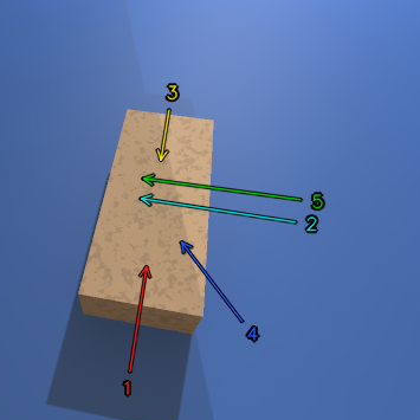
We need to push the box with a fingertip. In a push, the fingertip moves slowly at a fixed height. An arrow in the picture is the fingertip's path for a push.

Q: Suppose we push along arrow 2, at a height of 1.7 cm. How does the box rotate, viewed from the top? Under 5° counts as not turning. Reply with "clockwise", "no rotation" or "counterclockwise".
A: no rotation
